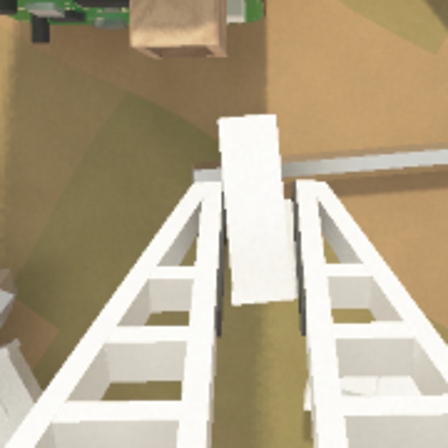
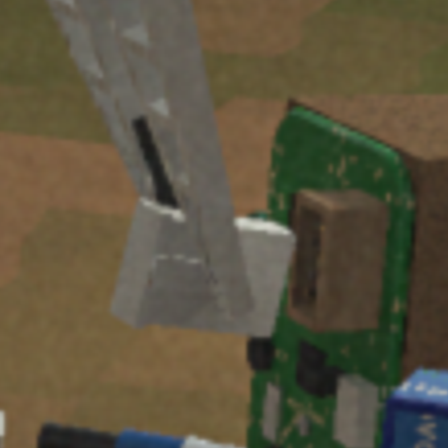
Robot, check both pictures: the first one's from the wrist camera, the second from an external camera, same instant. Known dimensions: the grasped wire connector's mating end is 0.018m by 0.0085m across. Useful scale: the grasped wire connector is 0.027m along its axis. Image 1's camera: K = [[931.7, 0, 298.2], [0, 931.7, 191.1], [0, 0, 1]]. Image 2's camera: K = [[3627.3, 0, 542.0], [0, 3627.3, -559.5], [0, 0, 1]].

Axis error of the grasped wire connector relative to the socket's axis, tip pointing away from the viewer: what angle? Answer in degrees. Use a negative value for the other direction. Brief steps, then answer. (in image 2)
Tip at (272,279)
20 mm back along its center line: (173,267)
If it were straight, that would be at (166,284)
The difference has a component of 5.9 px toward the viewer
At about 2.45 px/mm, that's 5.9 / 2.45 = 2.4 mm
Its rear end leans asin(2.4 / 20) = 7° that way, so its tip points away from the viewer
Answer: 7
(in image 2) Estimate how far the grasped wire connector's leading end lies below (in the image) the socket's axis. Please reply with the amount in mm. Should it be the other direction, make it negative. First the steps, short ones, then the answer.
Tip at (272,279), socket at (306,261)
Gap along the axis ≈ 11.6 mm
Pushed straight in, it lands at (332,277)
Its miss has a component of 16.7 px toward the bottom of the picture
Scale that way ≈ 5.84 px/mm
Offset = 16.7 / 5.84 = 2.9 mm
Answer: 2.9
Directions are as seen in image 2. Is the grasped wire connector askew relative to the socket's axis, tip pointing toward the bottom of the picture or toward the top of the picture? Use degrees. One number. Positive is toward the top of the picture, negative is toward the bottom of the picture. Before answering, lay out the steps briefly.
Tip at (272,279)
20 mm back along its center line: (173,267)
If it were straight, that would be at (166,284)
The difference has a component of 16.5 px toward the top of the picture
At about 6.04 px/mm, that's 16.5 / 6.04 = 2.7 mm
Its rear end leans asin(2.7 / 20) = 8° that way, so its tip points toward the bottom of the picture
Answer: -8
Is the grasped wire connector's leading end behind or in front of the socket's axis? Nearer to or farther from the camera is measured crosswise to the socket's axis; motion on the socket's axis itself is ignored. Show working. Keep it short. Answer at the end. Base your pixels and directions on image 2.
Image 2: tip at (272,279), socket at (306,261)
Image 1: tip at (248,126), socket at (182,52)
Let g be the gap along the axis, d the offset away from image 2's camera, and s the offset downward in image 2
s ≈ 2.9 mm
In image 2 it looks 6.1 mm out along the axis: 0.89 g + 0.45 d = 6.1
In image 1 it looks 10.1 mm across the axis (right is positive): -0.93 d + 0.36 s = 10.1
Solving: g = 11.8 mm, d = -9.7 mm
Answer: in front
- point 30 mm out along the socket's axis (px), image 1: (185,243)
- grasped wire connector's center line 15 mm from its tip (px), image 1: (256,221)
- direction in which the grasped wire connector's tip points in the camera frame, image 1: [-0.09, -0.99, 0.10]
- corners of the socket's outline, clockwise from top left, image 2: (300,203), (323,214), (313,320), (291,307)
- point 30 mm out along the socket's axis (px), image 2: (151,268)
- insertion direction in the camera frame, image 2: [0.86, 0.07, 0.50]
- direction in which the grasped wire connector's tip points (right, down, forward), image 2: [0.80, 0.23, 0.56]
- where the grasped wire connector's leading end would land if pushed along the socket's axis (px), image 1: (247,51)
